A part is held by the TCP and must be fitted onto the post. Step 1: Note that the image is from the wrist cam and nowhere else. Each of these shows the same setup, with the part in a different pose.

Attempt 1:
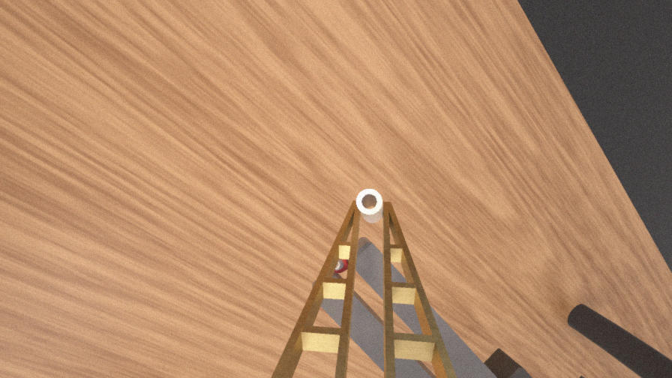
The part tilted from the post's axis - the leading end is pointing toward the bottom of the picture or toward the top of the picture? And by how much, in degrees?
0 degrees

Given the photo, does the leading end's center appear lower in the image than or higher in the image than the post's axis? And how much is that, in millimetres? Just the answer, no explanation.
19.1 mm higher

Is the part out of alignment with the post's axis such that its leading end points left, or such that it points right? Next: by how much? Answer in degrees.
3 degrees right

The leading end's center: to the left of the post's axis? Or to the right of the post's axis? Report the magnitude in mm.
14.4 mm right
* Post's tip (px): (335, 264)
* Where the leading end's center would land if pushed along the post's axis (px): (372, 215)

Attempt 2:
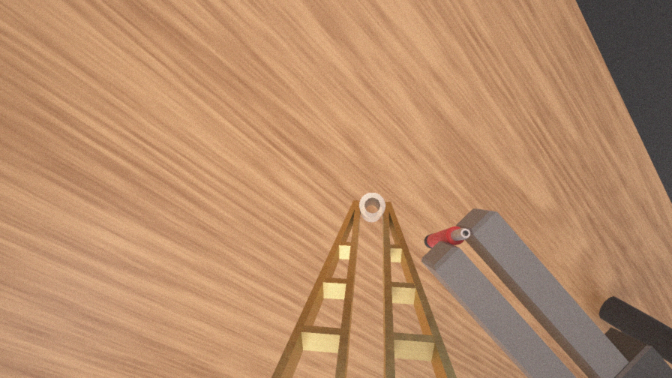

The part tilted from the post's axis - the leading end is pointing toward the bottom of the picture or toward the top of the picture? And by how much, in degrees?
3 degrees up

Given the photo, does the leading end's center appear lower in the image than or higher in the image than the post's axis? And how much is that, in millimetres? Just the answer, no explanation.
8.1 mm higher

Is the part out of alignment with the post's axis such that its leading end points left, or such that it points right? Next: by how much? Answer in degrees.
0 degrees

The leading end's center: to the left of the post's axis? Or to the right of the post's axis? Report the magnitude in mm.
33.5 mm left
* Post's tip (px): (465, 233)
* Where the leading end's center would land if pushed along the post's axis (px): (371, 211)

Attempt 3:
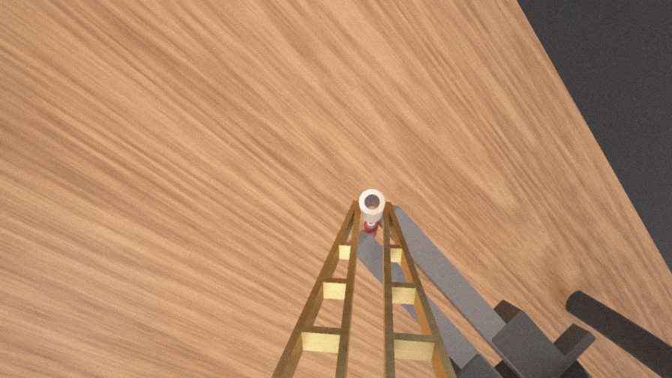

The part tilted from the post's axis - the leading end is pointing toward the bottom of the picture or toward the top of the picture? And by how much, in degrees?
0 degrees

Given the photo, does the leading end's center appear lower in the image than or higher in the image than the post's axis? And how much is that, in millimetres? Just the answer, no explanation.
0.0 mm

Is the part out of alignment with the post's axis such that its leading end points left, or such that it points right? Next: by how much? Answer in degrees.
0 degrees

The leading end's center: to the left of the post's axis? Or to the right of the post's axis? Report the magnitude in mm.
0.0 mm
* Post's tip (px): (371, 222)
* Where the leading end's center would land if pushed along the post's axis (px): (371, 222)

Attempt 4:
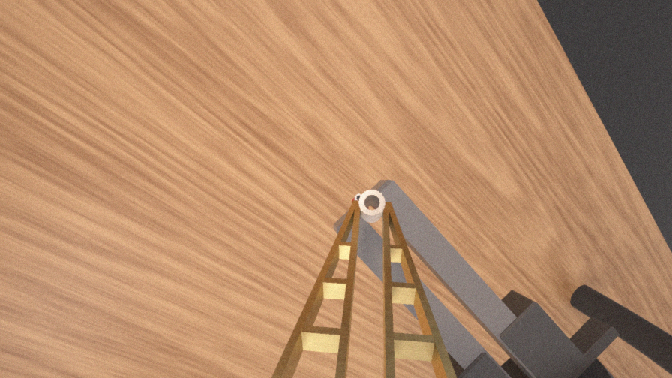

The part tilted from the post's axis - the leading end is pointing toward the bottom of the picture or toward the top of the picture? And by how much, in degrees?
0 degrees

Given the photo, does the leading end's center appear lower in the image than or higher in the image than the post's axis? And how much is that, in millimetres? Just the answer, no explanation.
7.0 mm lower

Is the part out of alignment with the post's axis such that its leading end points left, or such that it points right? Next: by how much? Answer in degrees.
0 degrees

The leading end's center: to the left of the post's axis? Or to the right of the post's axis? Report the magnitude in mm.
4.8 mm right
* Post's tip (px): (359, 198)
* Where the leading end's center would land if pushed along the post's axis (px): (371, 215)

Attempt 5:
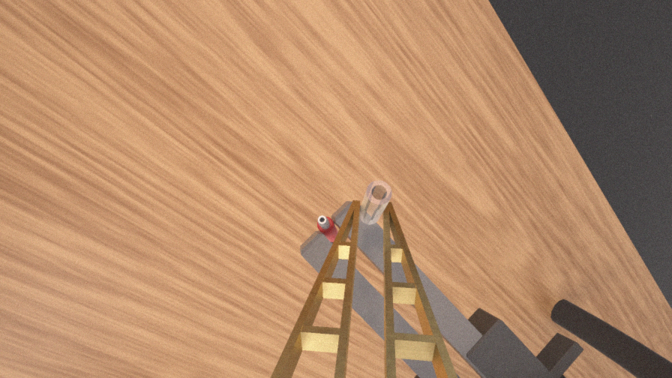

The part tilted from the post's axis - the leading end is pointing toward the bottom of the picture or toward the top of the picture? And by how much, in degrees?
6 degrees down

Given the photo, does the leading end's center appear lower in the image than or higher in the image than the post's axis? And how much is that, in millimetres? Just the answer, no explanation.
0.0 mm

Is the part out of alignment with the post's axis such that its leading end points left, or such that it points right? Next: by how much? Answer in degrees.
5 degrees left

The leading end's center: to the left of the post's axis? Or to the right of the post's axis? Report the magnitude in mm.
18.7 mm right
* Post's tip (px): (322, 219)
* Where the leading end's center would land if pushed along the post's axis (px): (368, 219)

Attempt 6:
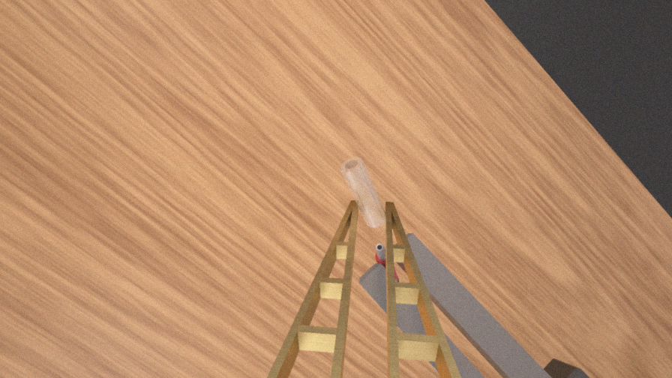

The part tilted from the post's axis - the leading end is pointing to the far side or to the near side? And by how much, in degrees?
29 degrees to the near side

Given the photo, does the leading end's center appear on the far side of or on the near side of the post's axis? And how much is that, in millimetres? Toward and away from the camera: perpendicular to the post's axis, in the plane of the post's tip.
0.7 mm to the far side

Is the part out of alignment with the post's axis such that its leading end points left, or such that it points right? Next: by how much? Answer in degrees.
4 degrees right

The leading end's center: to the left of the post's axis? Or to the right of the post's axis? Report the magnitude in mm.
2.6 mm right
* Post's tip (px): (379, 247)
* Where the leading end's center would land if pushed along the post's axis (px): (384, 243)

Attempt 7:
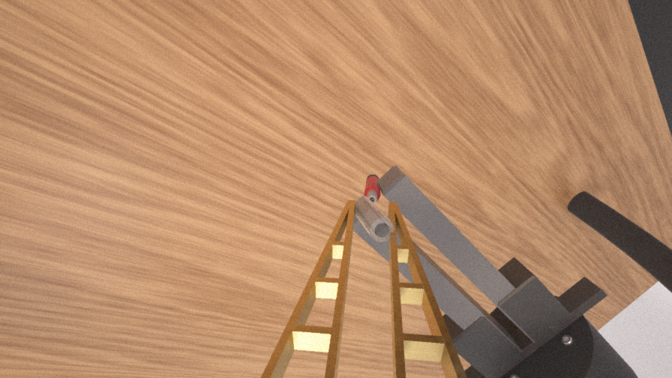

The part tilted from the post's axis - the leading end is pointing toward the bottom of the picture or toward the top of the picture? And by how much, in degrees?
7 degrees up

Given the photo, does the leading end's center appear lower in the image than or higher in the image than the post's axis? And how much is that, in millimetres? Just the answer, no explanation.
0.3 mm lower

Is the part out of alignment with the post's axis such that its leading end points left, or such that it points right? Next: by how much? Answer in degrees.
16 degrees left

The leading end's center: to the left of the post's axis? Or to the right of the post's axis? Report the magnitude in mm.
3.9 mm left
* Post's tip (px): (372, 199)
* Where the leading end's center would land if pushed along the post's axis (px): (362, 200)

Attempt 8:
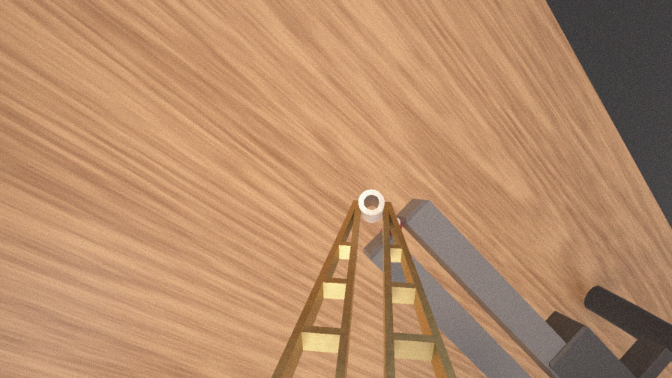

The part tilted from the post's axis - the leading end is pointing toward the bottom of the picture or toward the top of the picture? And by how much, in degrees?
0 degrees

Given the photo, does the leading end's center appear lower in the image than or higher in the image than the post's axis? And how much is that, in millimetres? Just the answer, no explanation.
3.6 mm higher

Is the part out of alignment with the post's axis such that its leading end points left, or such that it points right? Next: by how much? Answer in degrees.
1 degree right

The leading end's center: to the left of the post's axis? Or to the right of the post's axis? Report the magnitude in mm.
8.7 mm left
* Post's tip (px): (395, 222)
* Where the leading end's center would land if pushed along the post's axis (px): (371, 212)
